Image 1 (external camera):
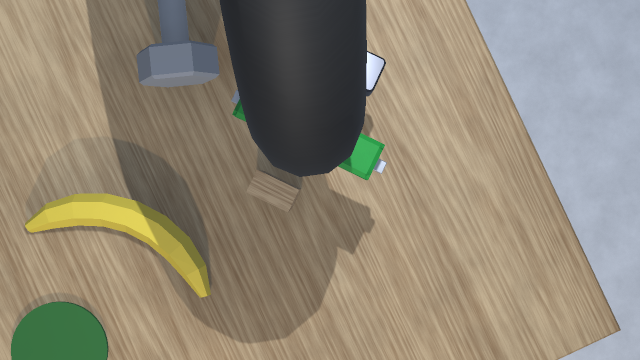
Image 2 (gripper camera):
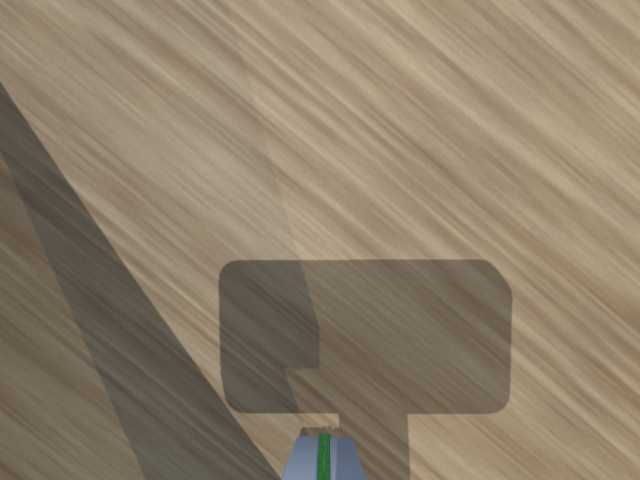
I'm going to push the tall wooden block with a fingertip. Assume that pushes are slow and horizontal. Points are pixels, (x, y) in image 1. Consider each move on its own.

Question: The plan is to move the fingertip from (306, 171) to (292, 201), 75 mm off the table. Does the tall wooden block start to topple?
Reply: Yes

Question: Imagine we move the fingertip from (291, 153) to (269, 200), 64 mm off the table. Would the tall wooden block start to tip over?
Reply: Yes.
